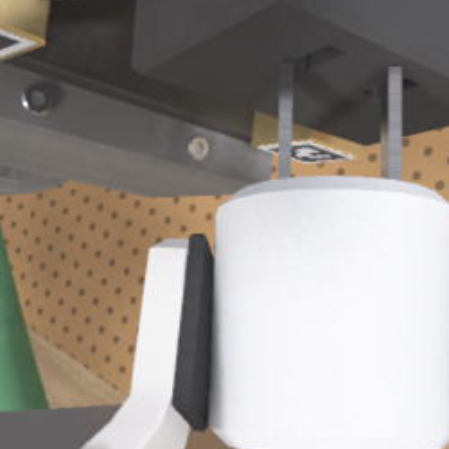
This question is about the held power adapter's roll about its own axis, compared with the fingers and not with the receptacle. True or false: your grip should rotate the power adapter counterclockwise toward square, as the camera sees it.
True

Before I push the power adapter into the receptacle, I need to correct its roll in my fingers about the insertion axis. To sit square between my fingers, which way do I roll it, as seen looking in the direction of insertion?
Counterclockwise

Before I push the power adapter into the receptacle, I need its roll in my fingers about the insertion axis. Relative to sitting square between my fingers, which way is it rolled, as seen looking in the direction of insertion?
Clockwise

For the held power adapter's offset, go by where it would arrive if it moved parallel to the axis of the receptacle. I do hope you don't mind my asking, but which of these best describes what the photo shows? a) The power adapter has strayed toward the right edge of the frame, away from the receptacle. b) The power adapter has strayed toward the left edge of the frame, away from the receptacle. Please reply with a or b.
b

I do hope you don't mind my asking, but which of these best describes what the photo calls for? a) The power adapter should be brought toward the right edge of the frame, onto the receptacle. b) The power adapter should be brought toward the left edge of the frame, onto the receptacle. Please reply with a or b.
a

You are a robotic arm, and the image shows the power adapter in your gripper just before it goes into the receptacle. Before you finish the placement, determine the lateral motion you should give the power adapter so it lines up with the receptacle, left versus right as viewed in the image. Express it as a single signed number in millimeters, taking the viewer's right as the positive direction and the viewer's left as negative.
+2.0 mm

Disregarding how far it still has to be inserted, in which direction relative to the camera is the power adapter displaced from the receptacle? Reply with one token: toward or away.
toward

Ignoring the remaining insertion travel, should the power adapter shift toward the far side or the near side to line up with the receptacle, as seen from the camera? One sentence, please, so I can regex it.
It should shift toward the far side.

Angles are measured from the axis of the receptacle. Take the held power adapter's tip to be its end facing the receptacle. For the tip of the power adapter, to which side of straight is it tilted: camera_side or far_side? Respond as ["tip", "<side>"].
["tip", "far_side"]

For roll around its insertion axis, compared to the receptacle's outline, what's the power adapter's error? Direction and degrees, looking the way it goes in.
Counterclockwise 38°

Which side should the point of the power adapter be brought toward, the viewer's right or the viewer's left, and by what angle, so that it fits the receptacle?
The viewer's right, 3°
